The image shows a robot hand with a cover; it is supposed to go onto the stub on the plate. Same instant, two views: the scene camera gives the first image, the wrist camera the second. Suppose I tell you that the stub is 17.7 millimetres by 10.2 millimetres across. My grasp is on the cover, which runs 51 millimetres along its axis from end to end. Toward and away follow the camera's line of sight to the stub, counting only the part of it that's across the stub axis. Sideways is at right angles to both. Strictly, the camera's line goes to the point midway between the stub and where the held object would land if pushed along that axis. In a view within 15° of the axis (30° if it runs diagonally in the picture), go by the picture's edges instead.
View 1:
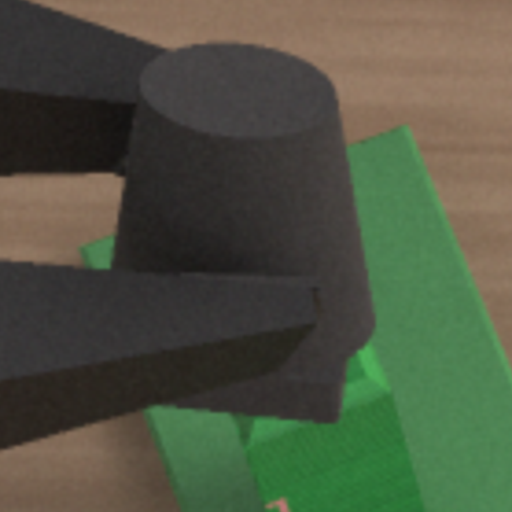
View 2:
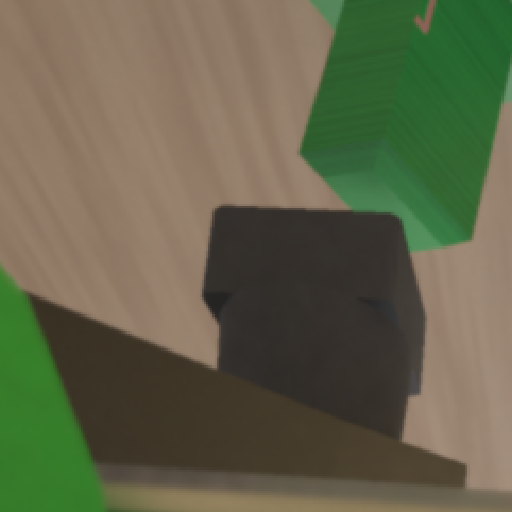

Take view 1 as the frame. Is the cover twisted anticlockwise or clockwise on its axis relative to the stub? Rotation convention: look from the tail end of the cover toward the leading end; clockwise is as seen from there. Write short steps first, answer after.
Across its leading end, its midline runs from [133, 341] to [348, 364]
Matched to the stub, that would run from [138, 382] to [342, 323]
So it's rolled about 26° clockwise
Answer: clockwise
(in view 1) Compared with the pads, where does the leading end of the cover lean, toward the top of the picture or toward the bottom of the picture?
down
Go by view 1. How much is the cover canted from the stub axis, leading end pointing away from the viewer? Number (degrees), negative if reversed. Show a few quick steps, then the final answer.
If it were straight, the cover would be seen about 28° from end-on
It's seen about 32° from end-on
Its tail end leans 32 - 28 = 4° away from the viewer, so its leading end points toward the viewer
Answer: -4
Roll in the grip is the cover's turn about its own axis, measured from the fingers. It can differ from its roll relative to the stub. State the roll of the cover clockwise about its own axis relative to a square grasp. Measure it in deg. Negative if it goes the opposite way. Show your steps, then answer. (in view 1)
Across its leading end, its midline runs from [133, 341] to [348, 364]
Square in the fingers, that would run from [134, 367] to [347, 337]
So it's rolled about 17° clockwise
Answer: 17
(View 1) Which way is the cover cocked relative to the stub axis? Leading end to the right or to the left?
left
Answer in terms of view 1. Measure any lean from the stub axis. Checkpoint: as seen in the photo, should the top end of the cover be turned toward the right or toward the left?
left
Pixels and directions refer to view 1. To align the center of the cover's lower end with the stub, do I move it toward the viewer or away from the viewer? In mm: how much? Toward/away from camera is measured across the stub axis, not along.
0.4 mm away
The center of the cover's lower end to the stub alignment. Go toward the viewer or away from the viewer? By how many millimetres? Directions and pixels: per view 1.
0.4 mm away
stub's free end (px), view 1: [302, 375]
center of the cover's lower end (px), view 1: [241, 352]
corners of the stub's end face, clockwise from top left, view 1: [237, 374], [349, 331], [367, 376], [255, 419]
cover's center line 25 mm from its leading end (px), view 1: [239, 229]
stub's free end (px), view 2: [384, 214]
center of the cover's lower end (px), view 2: [328, 266]
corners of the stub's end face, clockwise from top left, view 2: [321, 178], [373, 169], [443, 247], [393, 255]
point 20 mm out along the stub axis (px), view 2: [340, 380]
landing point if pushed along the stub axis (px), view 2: [352, 180]
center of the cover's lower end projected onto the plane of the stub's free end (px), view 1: [254, 393]
